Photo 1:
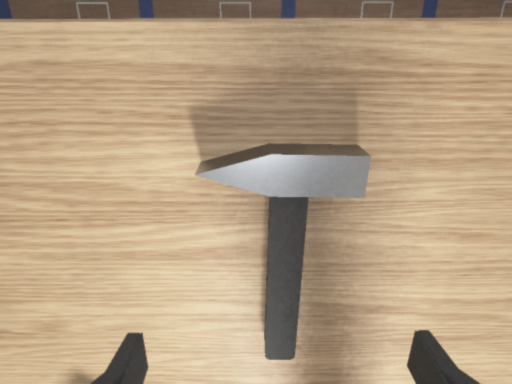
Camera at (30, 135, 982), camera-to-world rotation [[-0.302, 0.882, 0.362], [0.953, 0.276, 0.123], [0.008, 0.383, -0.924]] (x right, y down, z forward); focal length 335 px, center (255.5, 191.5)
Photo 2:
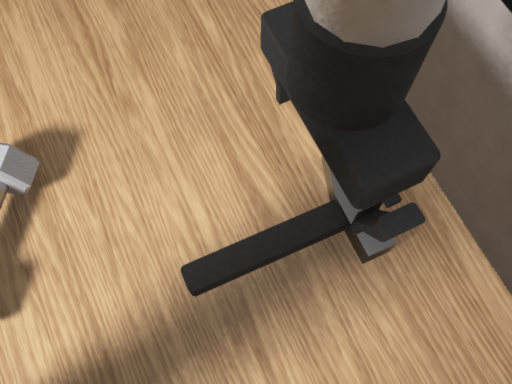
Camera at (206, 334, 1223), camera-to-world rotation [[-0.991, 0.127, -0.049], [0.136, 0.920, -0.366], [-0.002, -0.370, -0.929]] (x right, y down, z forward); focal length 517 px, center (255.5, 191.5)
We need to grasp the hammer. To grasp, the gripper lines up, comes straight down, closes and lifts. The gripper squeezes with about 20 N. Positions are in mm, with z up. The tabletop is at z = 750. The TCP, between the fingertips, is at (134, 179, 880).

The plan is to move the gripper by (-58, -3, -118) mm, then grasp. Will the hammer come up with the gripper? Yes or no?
No
